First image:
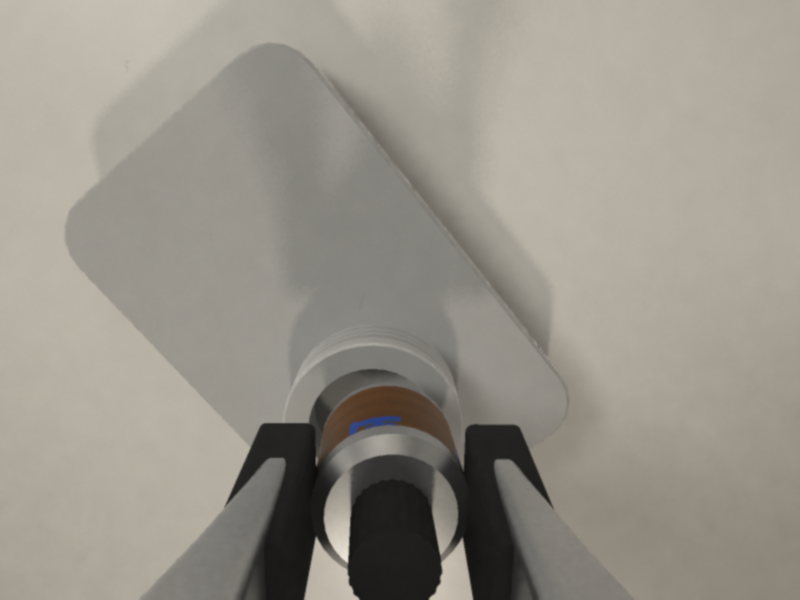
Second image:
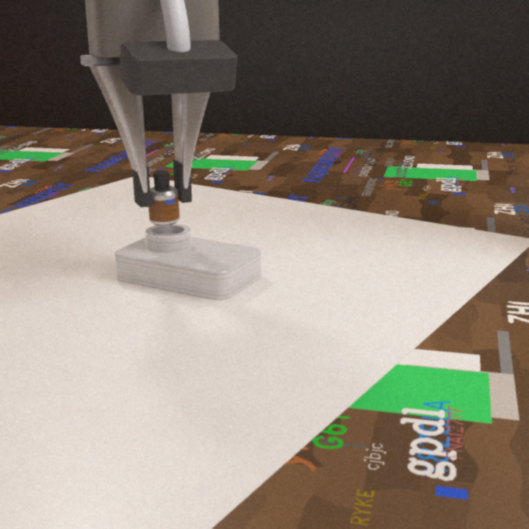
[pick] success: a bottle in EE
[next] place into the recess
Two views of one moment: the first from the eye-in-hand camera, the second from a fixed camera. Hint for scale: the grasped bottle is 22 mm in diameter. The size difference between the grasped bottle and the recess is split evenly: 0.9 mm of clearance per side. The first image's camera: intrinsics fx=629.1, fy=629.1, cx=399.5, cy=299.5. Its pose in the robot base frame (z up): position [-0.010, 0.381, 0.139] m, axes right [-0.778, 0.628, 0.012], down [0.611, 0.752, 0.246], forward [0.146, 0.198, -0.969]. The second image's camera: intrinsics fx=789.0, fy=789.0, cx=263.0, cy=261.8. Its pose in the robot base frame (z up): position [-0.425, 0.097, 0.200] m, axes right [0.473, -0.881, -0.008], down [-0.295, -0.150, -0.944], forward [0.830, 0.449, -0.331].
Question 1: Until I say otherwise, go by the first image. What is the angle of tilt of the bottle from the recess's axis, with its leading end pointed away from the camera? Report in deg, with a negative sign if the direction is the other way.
3

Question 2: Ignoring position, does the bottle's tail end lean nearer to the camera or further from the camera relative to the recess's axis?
nearer

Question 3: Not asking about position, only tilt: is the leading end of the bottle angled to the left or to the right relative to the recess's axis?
left

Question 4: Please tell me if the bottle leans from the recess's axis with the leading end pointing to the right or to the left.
left

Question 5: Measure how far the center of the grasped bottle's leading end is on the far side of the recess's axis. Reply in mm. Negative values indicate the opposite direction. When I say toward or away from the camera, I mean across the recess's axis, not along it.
-2

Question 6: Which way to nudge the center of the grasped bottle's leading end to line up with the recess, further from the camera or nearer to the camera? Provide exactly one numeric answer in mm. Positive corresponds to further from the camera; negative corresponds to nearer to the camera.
2
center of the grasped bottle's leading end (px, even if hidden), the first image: (386, 439)
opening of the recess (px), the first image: (372, 429)
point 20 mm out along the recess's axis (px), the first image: (369, 487)
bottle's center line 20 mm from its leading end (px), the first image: (390, 498)
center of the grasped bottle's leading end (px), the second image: (164, 221)
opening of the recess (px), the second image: (168, 229)
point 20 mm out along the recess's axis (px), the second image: (166, 203)
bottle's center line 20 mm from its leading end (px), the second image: (162, 195)
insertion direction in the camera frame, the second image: [0.01, 0.94, 0.33]
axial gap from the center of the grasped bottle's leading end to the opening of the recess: 7 mm
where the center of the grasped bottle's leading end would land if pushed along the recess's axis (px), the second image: (165, 230)
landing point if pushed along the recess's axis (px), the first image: (386, 422)
